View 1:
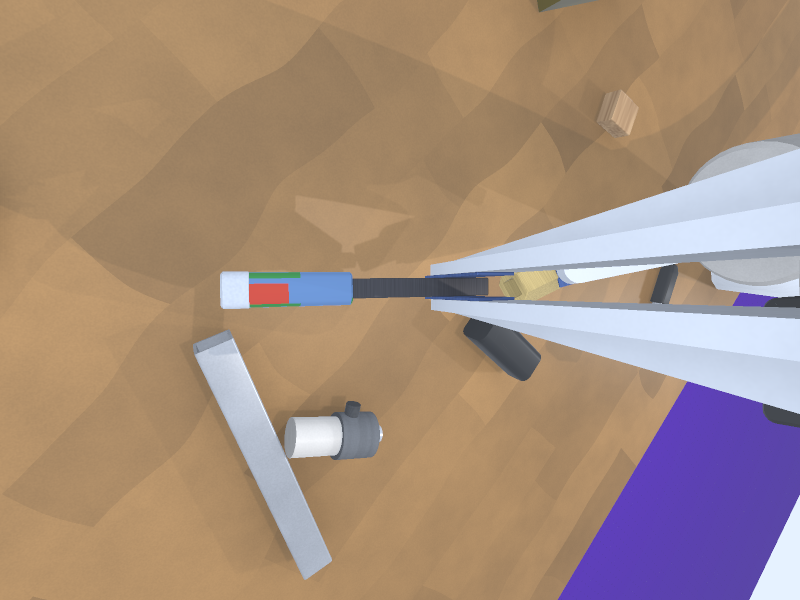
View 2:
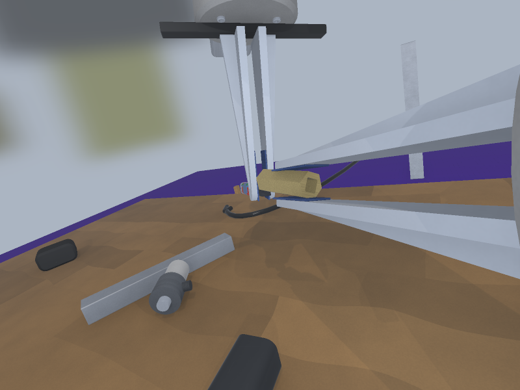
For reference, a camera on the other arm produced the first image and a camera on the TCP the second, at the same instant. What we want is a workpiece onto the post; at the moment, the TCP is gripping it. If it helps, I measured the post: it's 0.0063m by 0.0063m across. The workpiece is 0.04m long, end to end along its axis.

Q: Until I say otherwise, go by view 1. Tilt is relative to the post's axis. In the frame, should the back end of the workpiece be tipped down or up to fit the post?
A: down
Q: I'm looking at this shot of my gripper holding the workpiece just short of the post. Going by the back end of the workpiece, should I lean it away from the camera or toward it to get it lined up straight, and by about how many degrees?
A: Toward the camera, 6°
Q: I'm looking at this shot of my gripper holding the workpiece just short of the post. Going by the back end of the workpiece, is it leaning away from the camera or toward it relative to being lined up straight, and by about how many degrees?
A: Away from the camera, 6°
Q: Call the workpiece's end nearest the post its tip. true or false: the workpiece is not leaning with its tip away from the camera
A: true
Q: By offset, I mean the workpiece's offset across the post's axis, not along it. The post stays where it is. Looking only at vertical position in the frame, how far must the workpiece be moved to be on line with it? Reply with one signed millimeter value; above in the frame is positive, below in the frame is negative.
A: +1 mm
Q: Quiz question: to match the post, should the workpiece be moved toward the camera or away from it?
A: Away from it
